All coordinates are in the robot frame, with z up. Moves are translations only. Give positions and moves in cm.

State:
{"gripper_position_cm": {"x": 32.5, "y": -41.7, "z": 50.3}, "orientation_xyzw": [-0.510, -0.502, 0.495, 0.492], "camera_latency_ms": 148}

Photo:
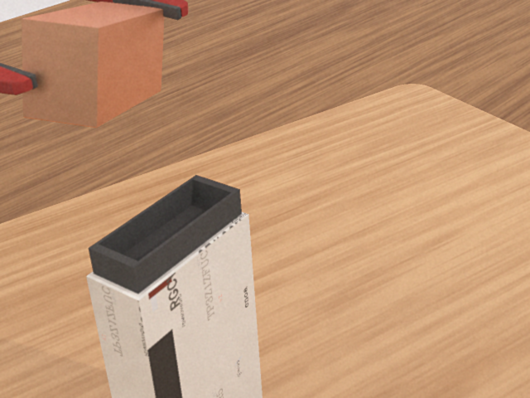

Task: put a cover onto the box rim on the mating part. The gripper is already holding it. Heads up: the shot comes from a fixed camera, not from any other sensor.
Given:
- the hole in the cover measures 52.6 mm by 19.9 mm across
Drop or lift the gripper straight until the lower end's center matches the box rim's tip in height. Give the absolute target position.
{"x": 32.5, "y": -41.7, "z": 46.8}

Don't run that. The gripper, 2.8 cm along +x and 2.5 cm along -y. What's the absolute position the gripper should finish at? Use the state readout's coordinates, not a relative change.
{"x": 35.3, "y": -44.2, "z": 50.3}

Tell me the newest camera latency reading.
148 ms
